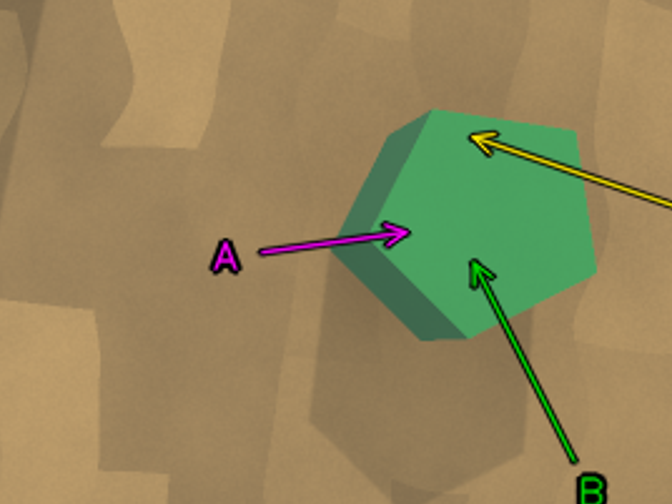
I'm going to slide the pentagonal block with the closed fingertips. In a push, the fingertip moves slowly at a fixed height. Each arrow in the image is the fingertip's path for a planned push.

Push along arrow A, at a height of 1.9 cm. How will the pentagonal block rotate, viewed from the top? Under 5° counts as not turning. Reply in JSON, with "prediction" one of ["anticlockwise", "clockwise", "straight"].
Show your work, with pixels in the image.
The push goes from (261, 252) to (405, 232).
In the image, it goes mostly right.
The center of mass is at (461, 225). Projected to the push's height, it's at (475, 221).
The push's line passes through the center of mass.
Pushing right, through the center of mass, slides it with almost no turn.
Answer: {"prediction": "straight"}
